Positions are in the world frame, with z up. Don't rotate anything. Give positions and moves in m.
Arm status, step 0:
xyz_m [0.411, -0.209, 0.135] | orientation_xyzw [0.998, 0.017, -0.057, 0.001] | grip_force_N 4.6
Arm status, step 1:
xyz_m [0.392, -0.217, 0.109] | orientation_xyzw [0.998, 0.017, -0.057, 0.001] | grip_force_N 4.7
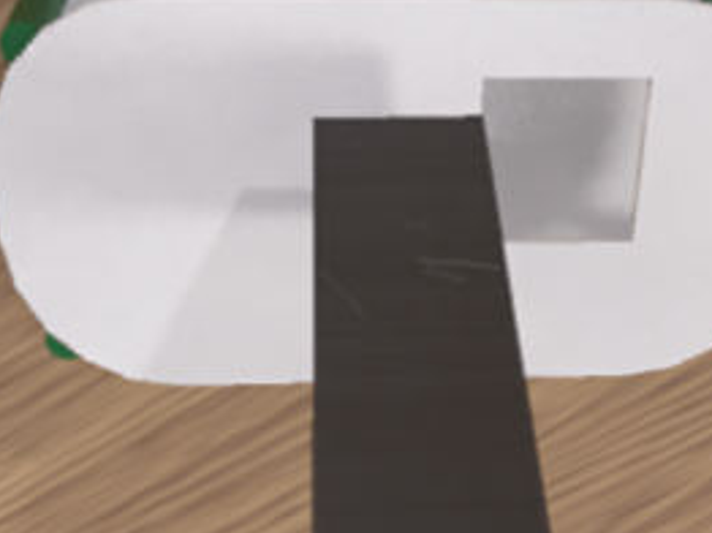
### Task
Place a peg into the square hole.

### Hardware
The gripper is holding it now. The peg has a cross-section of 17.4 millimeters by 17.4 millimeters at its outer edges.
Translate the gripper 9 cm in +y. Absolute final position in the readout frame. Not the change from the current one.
[0.392, -0.127, 0.109]
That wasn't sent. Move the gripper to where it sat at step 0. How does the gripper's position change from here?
[0.019, 0.008, 0.026]
